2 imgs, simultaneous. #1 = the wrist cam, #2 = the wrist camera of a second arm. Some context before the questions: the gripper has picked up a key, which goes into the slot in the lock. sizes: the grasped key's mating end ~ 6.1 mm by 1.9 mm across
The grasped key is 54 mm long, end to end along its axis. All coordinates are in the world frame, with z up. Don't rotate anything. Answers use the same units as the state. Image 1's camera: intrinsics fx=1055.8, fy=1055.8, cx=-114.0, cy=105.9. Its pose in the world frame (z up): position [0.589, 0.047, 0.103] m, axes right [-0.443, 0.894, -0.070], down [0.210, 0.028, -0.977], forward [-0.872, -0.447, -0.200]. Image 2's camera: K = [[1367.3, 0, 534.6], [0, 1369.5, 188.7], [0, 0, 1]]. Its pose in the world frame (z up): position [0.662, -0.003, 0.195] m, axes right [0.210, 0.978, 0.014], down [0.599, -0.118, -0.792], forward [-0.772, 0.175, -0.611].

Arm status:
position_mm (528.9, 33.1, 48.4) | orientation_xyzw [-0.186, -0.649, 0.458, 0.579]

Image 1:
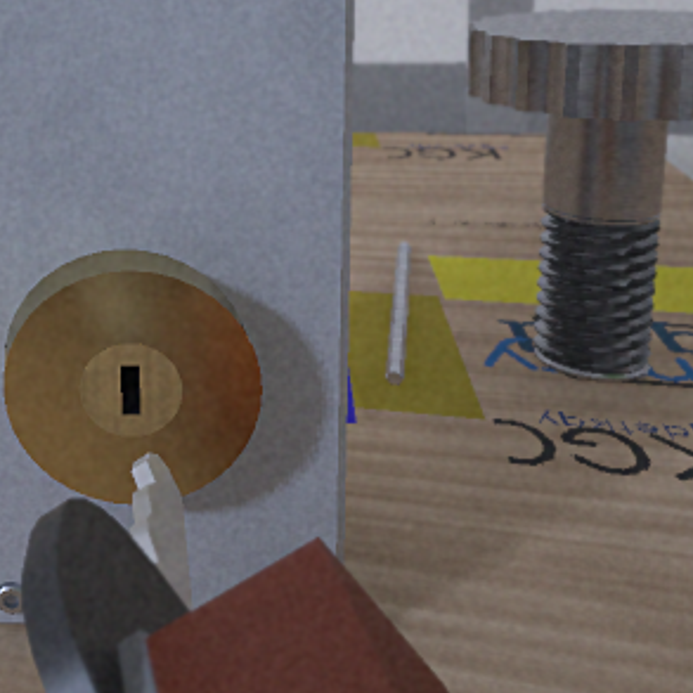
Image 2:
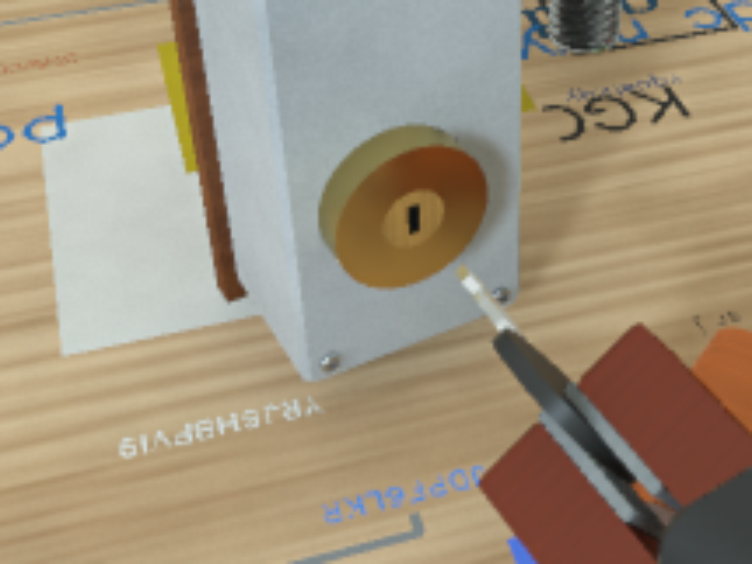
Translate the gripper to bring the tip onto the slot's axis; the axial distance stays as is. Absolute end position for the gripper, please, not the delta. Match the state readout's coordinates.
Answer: (529.2, 32.1, 48.7)
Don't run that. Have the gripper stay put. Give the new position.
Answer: (528.9, 33.1, 48.4)
